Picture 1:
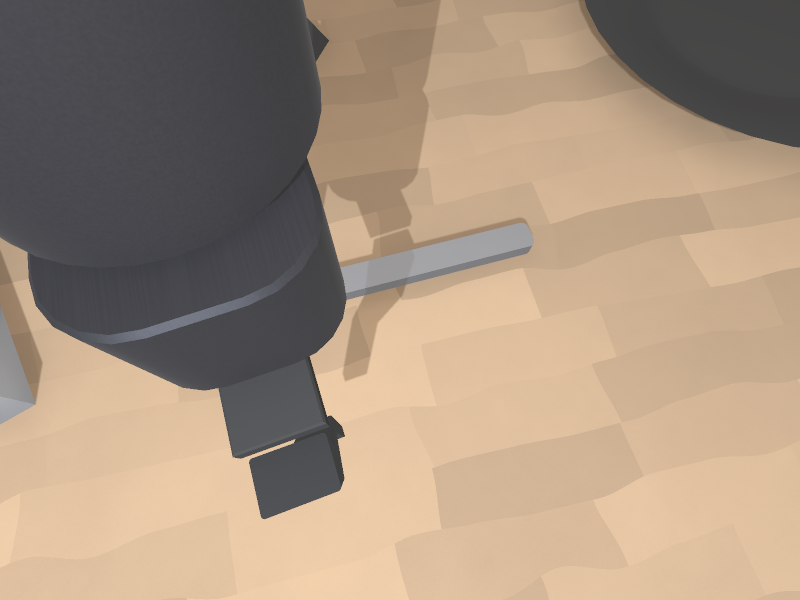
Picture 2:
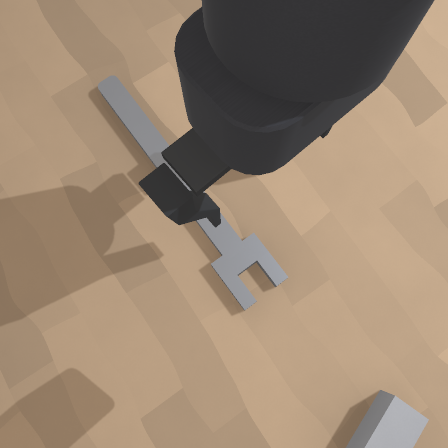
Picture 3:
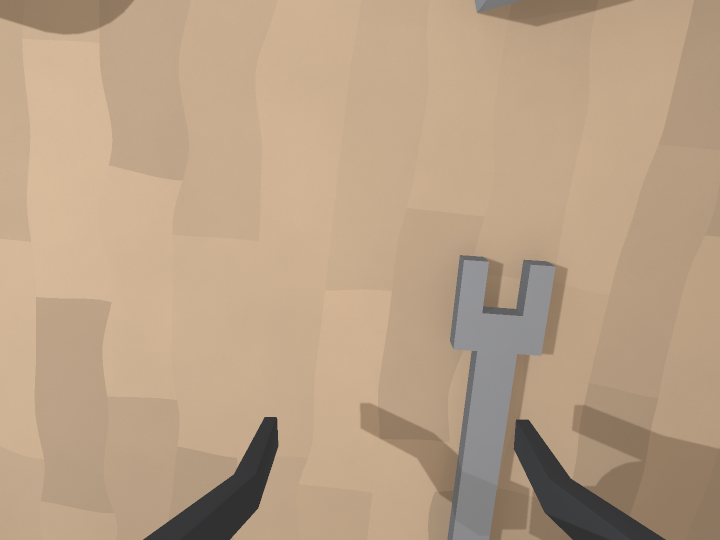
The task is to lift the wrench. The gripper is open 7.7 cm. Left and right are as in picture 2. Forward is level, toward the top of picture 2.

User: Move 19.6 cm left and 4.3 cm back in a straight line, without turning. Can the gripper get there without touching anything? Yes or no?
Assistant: Yes
